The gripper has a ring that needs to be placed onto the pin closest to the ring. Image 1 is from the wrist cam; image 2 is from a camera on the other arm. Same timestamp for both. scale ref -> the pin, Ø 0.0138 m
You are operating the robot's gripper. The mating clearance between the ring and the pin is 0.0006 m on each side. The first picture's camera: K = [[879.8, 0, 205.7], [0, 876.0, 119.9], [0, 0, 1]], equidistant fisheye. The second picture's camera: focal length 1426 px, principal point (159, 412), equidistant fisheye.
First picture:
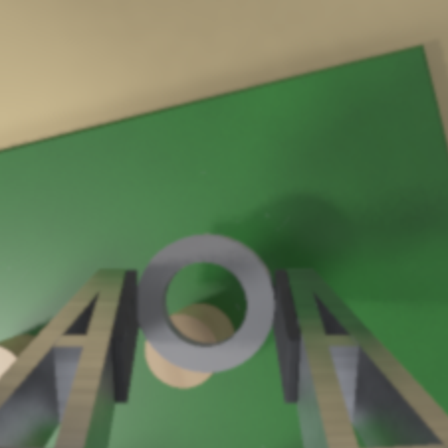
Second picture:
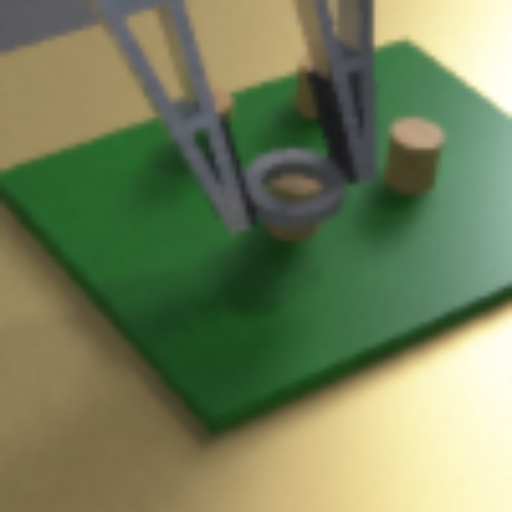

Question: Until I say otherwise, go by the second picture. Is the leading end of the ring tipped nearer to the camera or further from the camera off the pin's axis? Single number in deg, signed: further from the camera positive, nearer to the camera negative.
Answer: 3
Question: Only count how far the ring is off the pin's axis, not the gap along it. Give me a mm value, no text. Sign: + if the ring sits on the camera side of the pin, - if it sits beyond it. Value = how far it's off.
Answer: 11
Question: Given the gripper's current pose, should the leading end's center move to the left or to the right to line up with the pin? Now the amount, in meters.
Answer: 0.000 m
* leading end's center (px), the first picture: (208, 301)
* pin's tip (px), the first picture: (181, 351)
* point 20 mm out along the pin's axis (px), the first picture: (148, 374)
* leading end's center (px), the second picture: (293, 196)
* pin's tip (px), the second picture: (297, 176)
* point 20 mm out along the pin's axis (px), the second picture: (305, 108)
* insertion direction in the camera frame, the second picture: [-0.03, 0.69, 0.72]
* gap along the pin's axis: 0.003 m
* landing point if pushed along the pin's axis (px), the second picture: (292, 204)
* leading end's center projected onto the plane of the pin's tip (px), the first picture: (211, 299)
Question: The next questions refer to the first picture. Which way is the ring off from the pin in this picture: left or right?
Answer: right
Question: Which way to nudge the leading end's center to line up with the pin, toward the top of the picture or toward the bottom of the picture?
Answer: down
